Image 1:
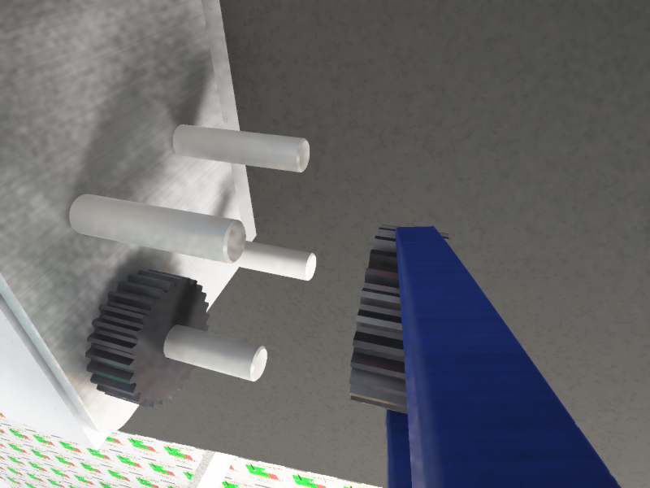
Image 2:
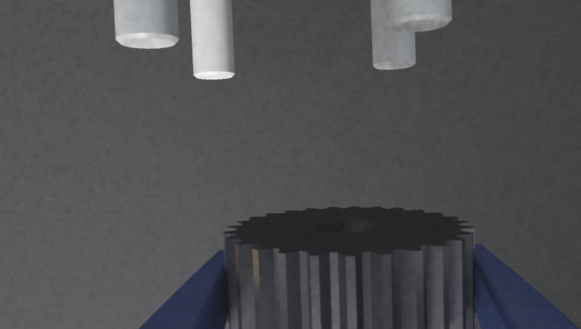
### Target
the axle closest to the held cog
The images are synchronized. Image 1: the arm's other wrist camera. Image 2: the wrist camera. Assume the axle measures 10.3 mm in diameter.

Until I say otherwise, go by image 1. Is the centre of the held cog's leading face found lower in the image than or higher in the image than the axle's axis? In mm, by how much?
lower, 9.3 mm

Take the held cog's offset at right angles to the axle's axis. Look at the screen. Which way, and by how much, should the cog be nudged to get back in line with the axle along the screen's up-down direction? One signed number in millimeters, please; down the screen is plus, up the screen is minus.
-9.3 mm

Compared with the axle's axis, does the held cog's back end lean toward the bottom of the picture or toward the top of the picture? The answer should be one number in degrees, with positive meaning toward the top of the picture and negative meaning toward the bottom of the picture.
1

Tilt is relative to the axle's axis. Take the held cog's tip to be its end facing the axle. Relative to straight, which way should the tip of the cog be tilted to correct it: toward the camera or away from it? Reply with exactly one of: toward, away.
away

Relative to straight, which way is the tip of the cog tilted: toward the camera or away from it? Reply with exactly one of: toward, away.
toward

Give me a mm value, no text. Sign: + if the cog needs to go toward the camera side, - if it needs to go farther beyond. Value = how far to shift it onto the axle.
8.8
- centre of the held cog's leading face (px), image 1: (369, 310)
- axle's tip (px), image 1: (236, 242)
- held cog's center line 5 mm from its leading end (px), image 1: (391, 314)
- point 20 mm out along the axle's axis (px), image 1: (319, 257)
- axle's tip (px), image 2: (418, 26)
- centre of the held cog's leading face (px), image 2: (346, 225)
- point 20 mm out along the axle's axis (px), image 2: (423, 151)
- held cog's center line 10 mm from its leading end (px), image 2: (347, 285)
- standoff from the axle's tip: 31.7 mm
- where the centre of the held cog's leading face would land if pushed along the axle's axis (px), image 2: (338, 31)
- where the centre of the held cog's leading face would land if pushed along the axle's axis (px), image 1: (244, 284)
